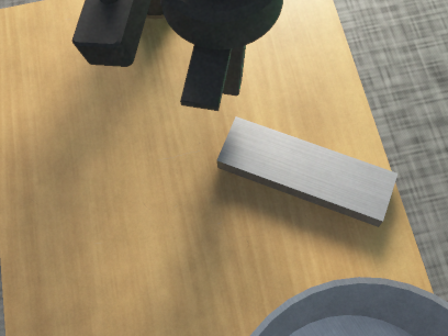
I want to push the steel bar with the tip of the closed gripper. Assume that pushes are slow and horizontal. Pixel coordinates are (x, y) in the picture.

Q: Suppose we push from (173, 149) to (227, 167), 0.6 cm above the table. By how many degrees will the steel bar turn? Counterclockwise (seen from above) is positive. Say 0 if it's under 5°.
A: 0
